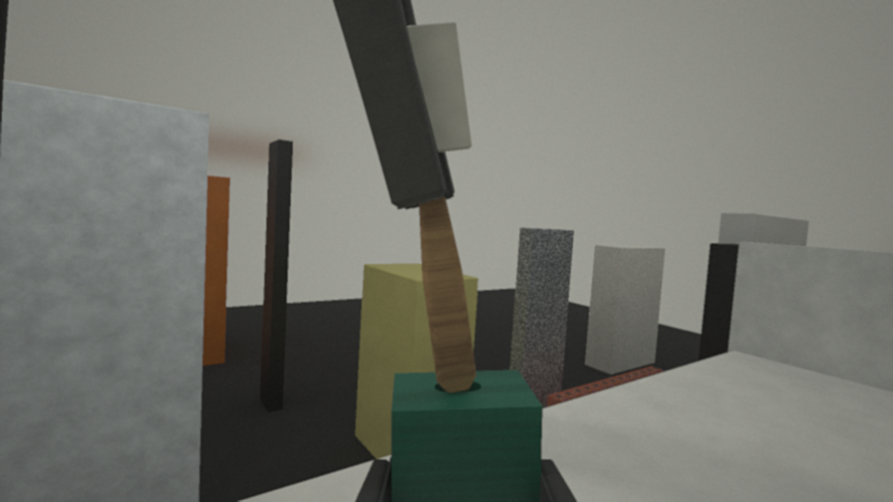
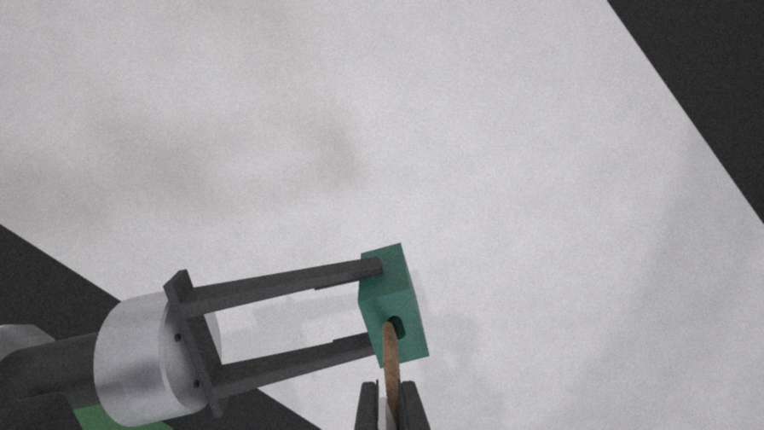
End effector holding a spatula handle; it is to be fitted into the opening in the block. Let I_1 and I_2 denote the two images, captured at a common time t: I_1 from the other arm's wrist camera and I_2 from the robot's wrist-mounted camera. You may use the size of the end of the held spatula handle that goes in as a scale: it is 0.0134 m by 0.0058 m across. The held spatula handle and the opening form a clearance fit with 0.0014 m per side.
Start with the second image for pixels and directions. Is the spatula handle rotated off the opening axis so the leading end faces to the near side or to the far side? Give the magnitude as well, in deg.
8 degrees to the far side

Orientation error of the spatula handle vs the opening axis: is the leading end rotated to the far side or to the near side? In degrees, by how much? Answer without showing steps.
8 degrees to the far side

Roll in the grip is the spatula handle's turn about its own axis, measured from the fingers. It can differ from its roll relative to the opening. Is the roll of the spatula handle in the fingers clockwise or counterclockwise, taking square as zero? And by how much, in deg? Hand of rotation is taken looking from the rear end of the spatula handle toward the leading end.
18 degrees counterclockwise
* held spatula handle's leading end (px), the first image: x=458, y=389
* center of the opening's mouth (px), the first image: x=457, y=386
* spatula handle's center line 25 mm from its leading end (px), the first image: x=448, y=316
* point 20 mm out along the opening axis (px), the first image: x=458, y=329
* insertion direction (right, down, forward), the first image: [-0.01, 1.00, 0.08]
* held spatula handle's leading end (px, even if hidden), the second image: x=389, y=329
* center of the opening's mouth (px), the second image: x=396, y=327
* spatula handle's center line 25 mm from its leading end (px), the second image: x=390, y=352
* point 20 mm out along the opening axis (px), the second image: x=398, y=350
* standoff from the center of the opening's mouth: 0.7 mm
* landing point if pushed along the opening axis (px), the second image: x=389, y=328
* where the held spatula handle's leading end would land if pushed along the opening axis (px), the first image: x=458, y=391

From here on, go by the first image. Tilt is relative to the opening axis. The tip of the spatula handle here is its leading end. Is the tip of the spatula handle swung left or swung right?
It's swung right.

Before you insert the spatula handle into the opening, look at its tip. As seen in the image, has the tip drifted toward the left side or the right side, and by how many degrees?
The right side, 8 degrees
